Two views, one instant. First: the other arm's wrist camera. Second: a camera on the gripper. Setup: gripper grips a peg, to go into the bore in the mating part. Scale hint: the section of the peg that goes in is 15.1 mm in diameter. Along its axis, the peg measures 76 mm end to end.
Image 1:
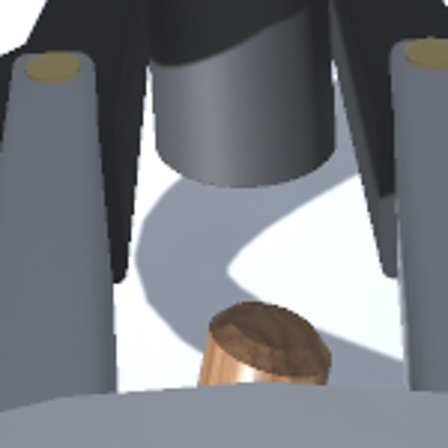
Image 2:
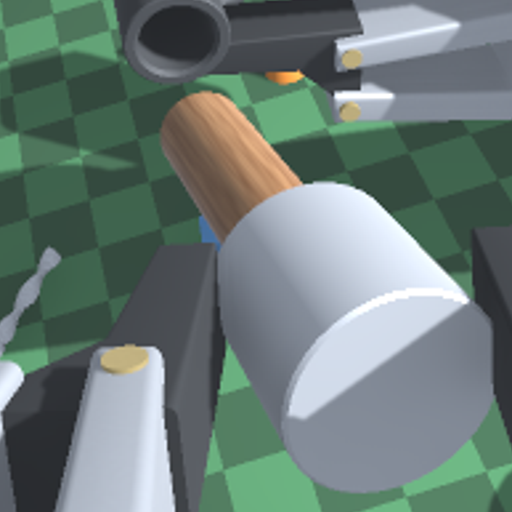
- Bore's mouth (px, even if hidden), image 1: [245, 143]
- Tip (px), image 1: [273, 325]
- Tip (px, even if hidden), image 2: [198, 127]
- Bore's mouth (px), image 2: [177, 41]
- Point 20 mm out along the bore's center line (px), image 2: [194, 105]
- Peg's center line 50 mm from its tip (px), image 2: [306, 274]
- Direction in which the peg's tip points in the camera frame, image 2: [-0.29, -0.35, 0.89]
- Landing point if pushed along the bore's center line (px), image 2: [177, 50]
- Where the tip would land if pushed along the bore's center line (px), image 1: [262, 141]
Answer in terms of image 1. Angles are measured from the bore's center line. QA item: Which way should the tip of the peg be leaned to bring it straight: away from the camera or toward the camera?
The tip should be leaned 9° toward the camera.
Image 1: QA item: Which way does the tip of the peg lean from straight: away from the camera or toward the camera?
The tip leans 9° away from the camera.
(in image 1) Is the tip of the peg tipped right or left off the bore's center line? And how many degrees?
Right, 15°
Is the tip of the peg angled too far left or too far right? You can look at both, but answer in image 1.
Too far right
